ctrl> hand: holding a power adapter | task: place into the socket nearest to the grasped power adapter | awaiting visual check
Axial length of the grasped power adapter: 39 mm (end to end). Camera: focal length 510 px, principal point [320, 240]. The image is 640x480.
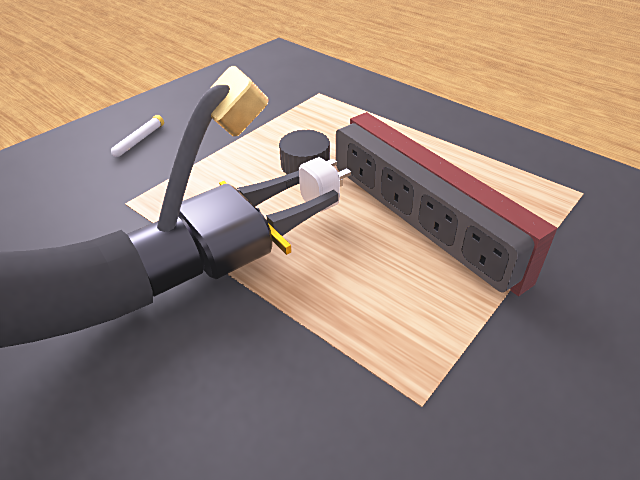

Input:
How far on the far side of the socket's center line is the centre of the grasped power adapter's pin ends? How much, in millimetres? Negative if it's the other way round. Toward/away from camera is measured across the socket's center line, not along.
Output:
-2.2
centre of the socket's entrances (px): [361, 165]
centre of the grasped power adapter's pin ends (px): [342, 174]
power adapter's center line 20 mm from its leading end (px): [325, 182]
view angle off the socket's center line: 57°
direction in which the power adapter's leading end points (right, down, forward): [0.81, -0.41, 0.42]
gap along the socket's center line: 25.4 mm
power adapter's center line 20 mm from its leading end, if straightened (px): [325, 182]
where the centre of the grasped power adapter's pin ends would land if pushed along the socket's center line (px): [362, 165]
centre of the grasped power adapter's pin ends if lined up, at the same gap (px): [341, 174]
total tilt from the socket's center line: 0°
